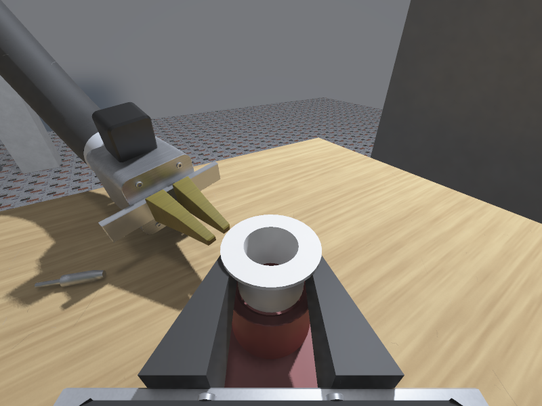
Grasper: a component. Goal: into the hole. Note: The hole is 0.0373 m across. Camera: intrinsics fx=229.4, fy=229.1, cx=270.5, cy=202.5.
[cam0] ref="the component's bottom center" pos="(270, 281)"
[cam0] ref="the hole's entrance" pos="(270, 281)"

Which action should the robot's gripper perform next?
It's lined up and straight, so guide it straight in.
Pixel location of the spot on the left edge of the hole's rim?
(238, 281)
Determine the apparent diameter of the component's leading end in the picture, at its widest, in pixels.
65
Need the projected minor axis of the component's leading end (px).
55
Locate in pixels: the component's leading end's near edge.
(270, 312)
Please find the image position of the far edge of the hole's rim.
(271, 257)
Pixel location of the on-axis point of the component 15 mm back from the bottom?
(271, 263)
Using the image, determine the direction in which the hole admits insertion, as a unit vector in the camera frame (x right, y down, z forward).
[0.00, 0.83, 0.55]
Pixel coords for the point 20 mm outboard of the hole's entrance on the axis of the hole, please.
(271, 257)
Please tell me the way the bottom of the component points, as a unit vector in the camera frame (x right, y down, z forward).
[0.00, 0.83, 0.55]
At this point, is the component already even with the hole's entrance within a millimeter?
Yes
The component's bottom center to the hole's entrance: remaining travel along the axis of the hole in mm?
0.2 mm
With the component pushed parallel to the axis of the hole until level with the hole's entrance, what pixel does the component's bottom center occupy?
(270, 281)
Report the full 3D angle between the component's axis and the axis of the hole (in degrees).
0
